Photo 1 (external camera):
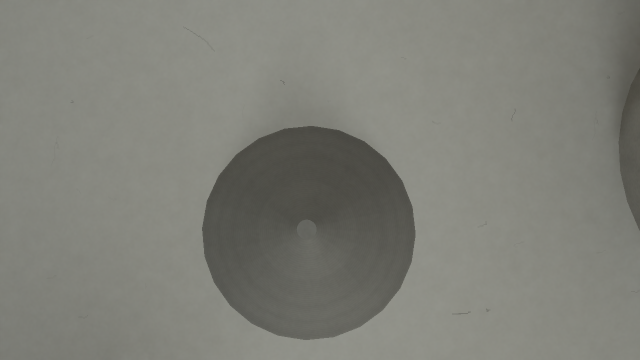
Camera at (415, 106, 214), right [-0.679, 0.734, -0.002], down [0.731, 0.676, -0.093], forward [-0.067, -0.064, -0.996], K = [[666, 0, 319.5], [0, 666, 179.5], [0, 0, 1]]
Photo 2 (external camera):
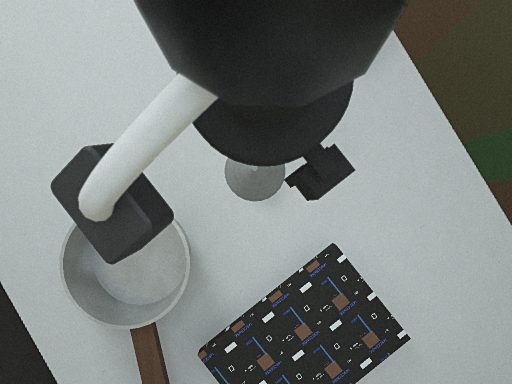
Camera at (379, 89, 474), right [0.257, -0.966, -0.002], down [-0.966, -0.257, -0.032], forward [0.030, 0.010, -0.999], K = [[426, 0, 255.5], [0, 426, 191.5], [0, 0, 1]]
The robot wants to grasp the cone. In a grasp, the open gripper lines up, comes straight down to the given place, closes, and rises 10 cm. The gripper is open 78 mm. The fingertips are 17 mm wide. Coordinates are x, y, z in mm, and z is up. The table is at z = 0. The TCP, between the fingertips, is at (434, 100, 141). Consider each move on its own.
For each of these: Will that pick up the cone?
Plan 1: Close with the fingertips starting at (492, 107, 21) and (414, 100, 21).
No.
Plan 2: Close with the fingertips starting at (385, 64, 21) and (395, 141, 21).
No.
